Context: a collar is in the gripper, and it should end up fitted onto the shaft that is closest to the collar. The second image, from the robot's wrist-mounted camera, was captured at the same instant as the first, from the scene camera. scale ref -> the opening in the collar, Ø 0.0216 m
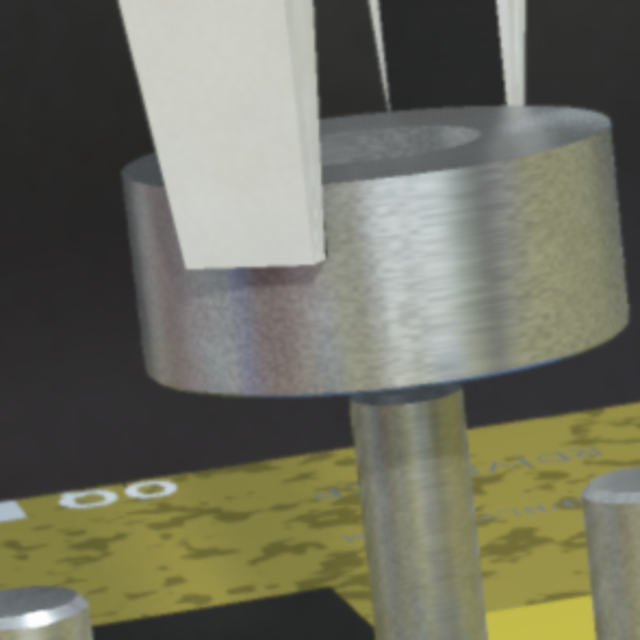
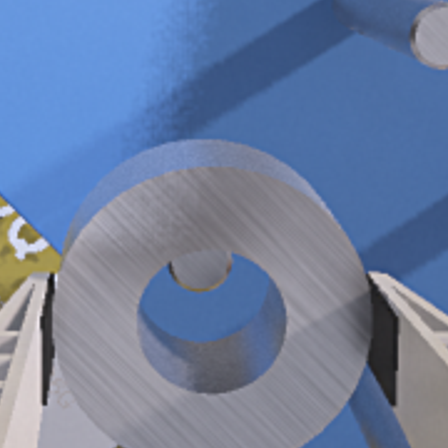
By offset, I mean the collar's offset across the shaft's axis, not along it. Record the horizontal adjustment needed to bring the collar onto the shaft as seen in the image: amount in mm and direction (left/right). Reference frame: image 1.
1 mm right
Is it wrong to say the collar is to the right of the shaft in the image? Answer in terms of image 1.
Yes
